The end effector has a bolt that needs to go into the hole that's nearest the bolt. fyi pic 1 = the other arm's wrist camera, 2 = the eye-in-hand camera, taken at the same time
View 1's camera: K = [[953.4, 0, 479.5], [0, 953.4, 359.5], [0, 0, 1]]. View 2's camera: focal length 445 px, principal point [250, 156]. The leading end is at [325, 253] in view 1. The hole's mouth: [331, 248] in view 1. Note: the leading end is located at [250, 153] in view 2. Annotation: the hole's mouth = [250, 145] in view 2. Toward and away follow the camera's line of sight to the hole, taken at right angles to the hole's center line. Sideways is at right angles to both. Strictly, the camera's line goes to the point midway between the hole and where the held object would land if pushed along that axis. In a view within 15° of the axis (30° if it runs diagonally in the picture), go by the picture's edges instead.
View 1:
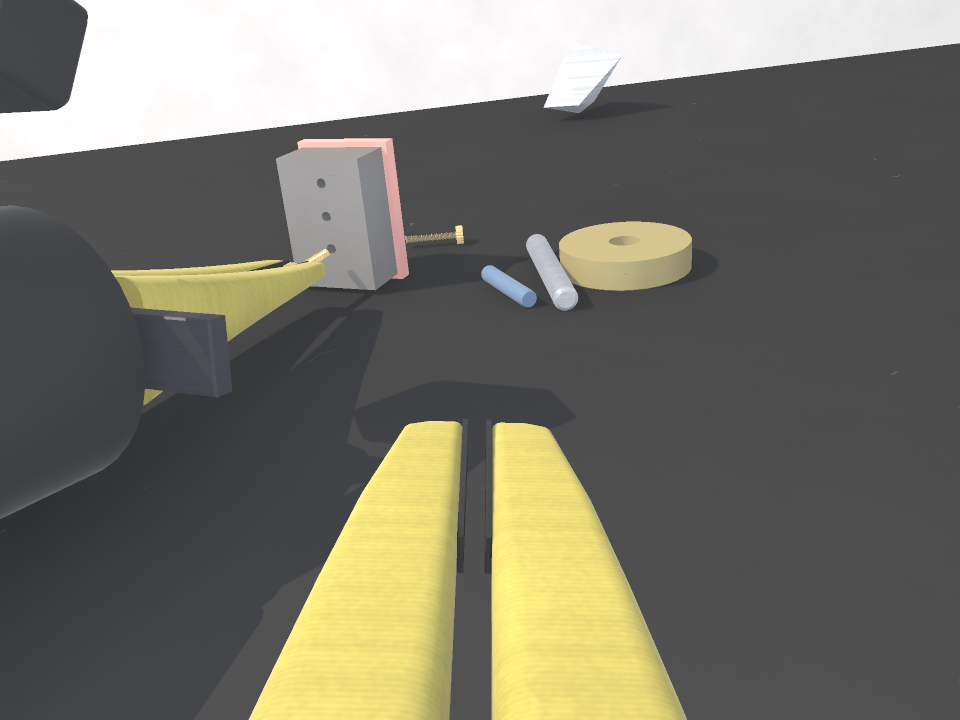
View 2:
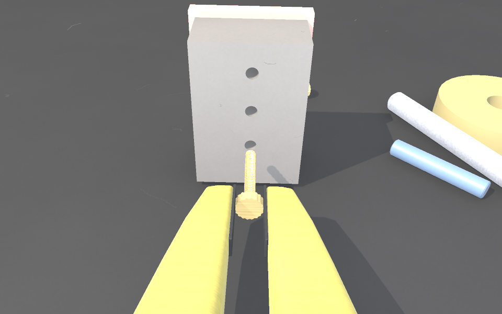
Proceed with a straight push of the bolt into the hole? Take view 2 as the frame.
Yes. It's lined up and straight, so slide it straight in.
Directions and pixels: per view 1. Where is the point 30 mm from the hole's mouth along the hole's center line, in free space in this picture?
[283, 278]
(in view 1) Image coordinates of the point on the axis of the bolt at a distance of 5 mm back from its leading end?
[318, 257]
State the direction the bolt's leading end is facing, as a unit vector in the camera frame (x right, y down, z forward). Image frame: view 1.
[0.38, -0.41, 0.83]
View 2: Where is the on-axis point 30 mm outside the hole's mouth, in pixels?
[248, 218]
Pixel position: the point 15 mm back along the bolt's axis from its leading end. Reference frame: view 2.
[249, 188]
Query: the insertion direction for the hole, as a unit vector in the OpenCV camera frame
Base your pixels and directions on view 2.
[0.01, -0.60, 0.80]
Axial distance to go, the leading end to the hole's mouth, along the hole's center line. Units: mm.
4.0 mm
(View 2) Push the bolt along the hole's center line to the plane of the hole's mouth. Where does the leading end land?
[250, 145]
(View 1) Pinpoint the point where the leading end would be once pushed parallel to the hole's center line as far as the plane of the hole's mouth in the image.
[331, 249]
